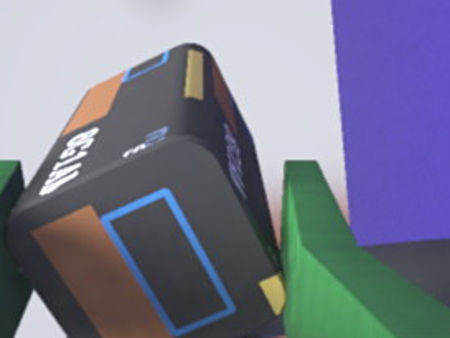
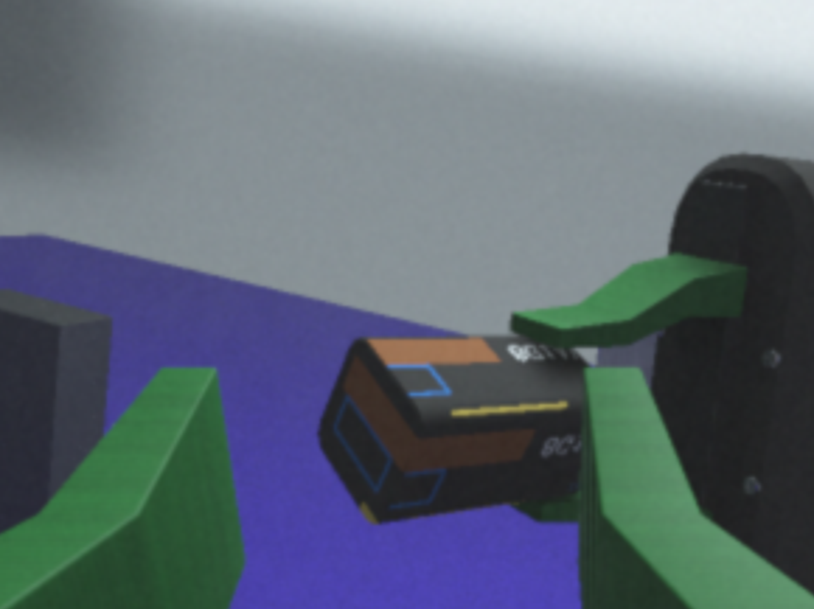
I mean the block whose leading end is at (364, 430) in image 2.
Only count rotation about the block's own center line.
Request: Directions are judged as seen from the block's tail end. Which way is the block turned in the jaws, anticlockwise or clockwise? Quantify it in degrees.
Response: anticlockwise, 25°
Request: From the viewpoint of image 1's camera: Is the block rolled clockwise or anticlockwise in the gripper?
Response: anticlockwise
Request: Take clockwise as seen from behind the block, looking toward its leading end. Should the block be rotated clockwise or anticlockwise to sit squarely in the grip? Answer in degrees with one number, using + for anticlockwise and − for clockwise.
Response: -25
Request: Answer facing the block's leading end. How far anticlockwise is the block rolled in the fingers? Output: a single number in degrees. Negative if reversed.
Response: -25
